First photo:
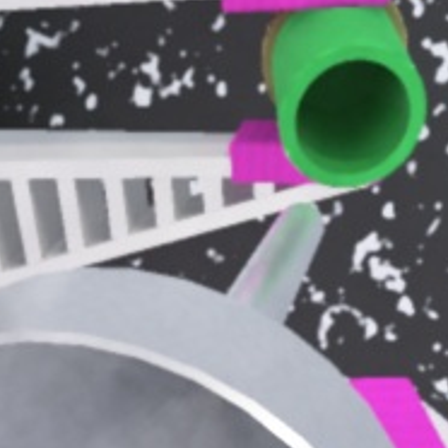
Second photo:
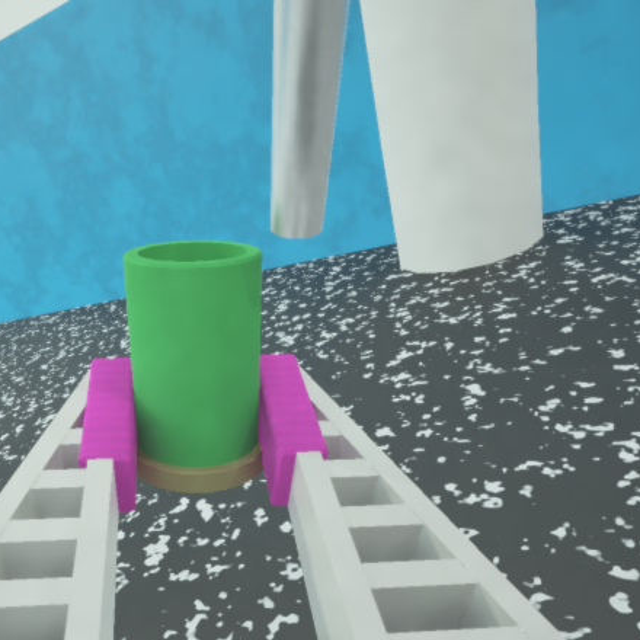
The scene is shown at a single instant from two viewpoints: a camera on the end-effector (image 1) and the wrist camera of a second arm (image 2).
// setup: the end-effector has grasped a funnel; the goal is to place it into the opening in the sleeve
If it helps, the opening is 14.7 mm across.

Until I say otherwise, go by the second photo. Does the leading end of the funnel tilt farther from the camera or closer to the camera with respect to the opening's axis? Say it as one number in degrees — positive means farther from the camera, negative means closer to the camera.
+15
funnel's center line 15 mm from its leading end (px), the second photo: (305, 88)
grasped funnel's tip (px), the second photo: (296, 227)
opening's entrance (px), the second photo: (192, 251)
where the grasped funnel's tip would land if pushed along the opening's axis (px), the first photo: (299, 215)
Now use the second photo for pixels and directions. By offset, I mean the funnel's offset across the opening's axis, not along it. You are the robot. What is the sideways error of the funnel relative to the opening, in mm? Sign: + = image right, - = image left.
+13 mm
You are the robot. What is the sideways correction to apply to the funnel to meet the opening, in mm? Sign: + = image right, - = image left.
-13 mm
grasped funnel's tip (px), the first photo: (300, 225)
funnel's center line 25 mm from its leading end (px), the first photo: (256, 306)
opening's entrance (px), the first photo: (352, 119)
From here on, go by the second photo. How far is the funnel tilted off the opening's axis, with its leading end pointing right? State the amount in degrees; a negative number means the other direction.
0
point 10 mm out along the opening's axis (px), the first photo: (360, 146)
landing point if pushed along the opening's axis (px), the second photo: (294, 256)
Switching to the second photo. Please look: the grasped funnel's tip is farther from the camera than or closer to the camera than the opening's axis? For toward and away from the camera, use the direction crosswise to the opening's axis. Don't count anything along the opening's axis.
closer
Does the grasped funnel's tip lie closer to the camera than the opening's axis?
yes
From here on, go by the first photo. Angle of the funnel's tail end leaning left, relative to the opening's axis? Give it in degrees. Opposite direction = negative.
+14
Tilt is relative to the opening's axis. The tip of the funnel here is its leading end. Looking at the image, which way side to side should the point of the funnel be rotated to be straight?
Left
